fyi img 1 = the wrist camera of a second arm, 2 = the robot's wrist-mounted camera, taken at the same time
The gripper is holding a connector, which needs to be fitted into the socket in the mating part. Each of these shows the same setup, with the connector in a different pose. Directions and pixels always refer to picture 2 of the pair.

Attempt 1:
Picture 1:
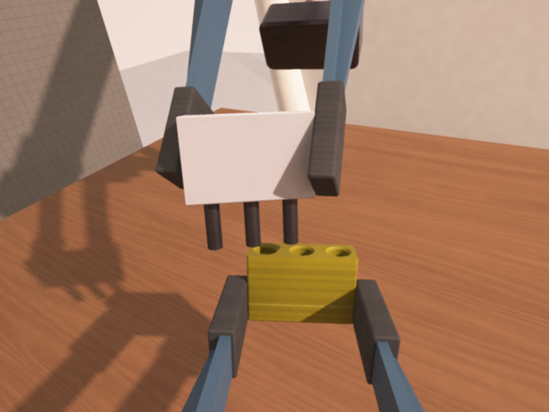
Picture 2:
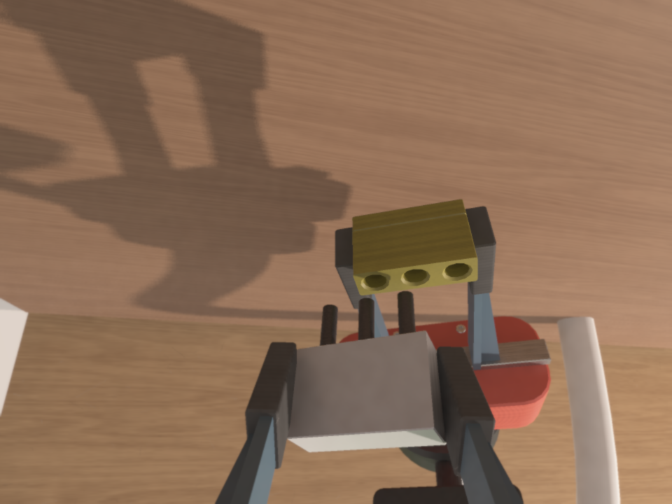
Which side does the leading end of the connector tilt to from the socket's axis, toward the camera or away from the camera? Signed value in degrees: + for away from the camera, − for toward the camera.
0

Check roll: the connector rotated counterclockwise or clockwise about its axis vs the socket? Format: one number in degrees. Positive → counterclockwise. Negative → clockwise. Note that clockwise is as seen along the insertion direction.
9

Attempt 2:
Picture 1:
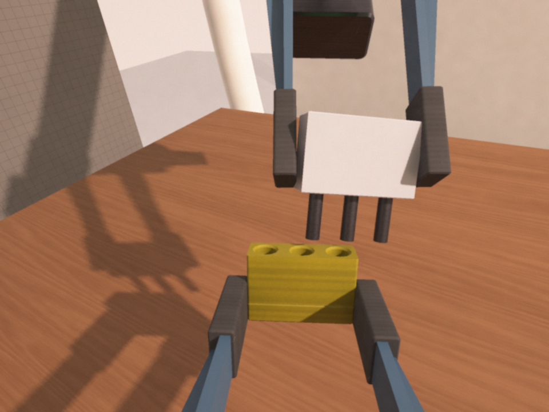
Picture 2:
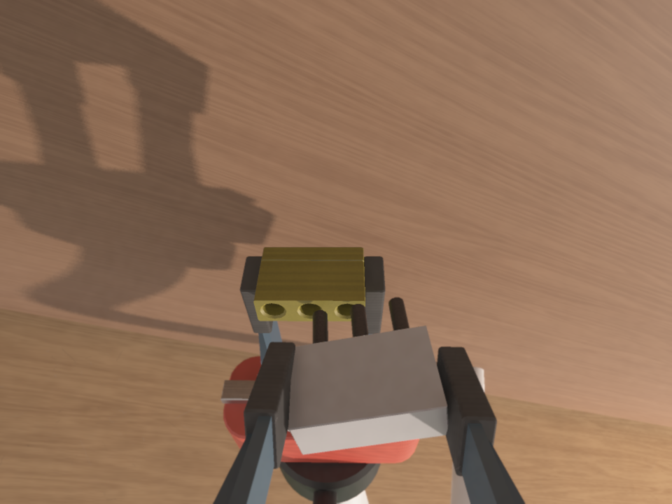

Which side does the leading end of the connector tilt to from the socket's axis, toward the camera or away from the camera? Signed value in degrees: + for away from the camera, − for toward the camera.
8

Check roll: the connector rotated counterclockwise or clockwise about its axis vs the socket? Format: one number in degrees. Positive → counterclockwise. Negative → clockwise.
10

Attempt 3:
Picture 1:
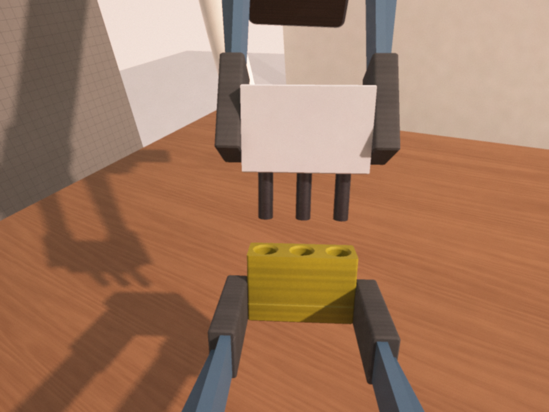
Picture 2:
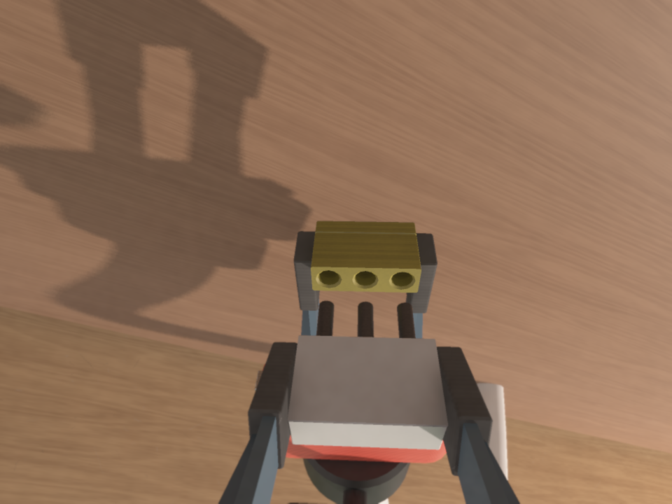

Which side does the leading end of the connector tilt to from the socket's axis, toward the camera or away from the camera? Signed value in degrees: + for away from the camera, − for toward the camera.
0

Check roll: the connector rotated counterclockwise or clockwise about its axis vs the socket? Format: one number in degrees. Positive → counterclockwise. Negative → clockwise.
0

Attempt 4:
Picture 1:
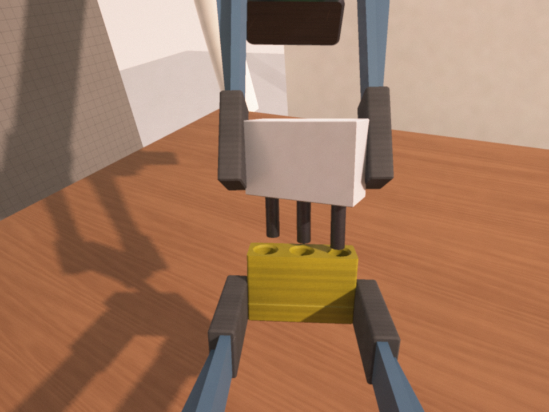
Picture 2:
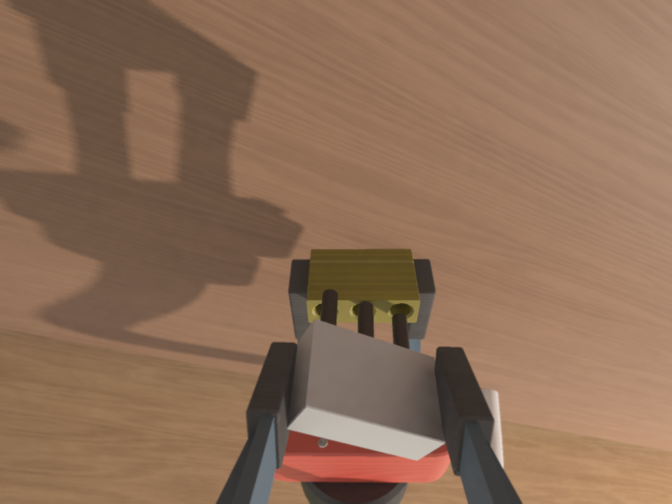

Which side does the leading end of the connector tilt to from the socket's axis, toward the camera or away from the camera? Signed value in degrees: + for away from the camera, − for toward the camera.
0

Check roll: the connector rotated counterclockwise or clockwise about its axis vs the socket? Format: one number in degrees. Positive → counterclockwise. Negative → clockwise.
-26

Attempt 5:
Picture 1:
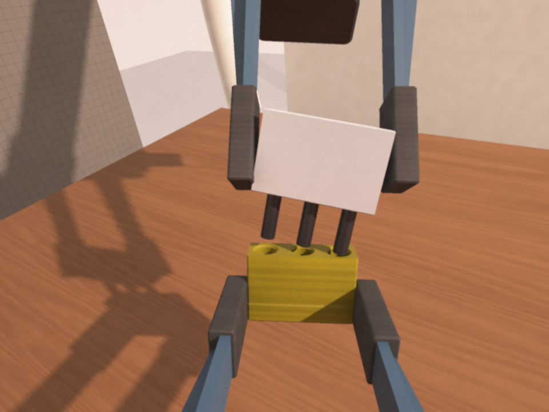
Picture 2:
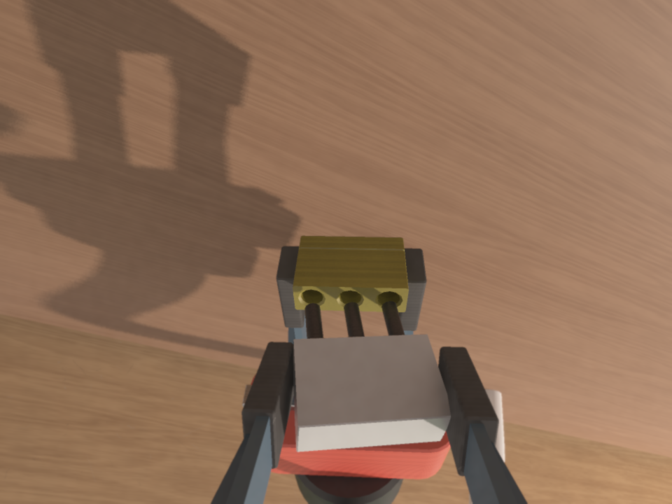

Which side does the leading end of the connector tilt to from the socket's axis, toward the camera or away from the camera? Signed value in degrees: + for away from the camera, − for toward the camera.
1

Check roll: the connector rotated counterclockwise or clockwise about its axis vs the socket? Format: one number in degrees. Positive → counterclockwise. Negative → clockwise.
-6
